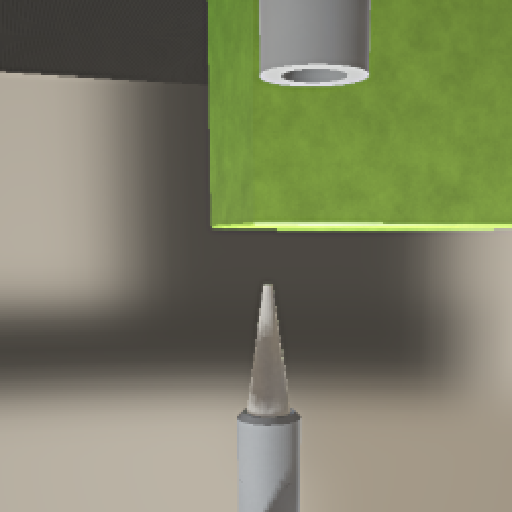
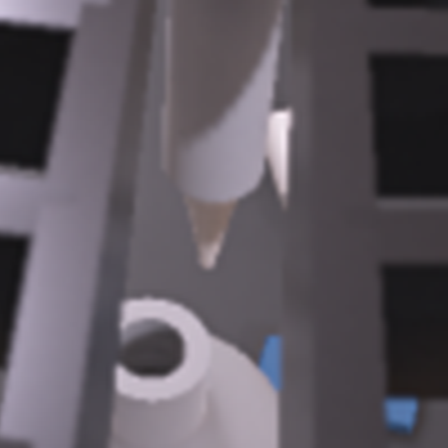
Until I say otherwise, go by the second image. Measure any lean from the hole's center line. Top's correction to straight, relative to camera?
3.7° toward the camera.
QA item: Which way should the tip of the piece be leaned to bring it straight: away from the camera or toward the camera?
The tip should be leaned 3.7° away from the camera.
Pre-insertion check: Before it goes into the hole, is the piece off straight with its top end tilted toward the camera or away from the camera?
Its top end is tilted 3.7° away from the camera.
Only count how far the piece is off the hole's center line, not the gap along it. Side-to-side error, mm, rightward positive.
6.9 mm
